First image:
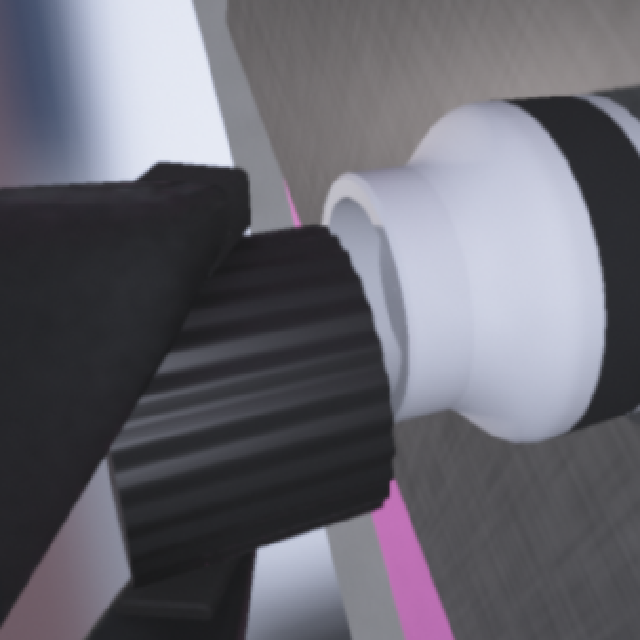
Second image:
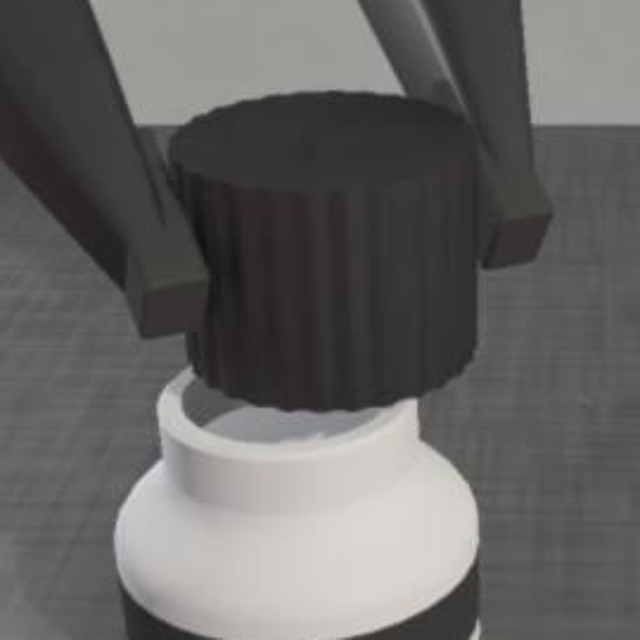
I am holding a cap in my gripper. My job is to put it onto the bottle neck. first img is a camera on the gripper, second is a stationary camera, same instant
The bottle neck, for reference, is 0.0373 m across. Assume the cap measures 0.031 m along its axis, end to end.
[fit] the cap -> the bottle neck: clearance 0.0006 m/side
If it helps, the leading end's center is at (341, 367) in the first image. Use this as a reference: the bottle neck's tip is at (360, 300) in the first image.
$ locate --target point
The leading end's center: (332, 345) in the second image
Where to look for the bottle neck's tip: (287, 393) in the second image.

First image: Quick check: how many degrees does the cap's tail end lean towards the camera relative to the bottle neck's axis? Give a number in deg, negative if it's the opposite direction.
-0.7
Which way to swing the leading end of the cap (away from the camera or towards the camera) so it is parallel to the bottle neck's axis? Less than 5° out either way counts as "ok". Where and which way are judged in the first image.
ok
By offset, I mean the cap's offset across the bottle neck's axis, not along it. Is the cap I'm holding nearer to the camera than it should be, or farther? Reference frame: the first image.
It's farther than it should be.
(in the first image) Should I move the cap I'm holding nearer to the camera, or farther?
I should move it nearer.
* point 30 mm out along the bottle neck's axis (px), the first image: (138, 342)
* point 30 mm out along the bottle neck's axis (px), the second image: (272, 194)
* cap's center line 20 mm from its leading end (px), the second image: (326, 216)
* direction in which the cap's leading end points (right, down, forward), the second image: [0.01, 0.86, 0.51]
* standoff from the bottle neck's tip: 4.3 mm
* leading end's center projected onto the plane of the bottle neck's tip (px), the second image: (334, 372)
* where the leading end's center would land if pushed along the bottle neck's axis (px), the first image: (369, 360)
